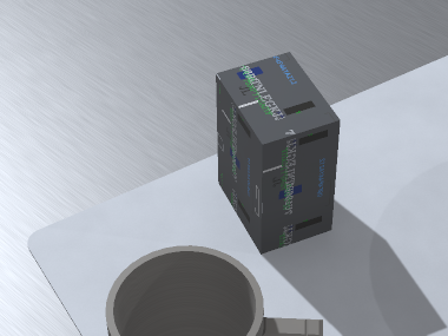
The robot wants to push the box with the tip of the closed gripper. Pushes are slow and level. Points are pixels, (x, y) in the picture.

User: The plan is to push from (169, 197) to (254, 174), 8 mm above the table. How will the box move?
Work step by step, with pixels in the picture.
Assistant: In the picture, it goes mostly right.
The center of mass is at (275, 153). Projected to the push's height, it's at (274, 197).
The push's line passes above the center of mass.
Pushing right, above the center of mass, turns it clockwise.
Answer: It slides, and turns clockwise by about 25° (seen from above).
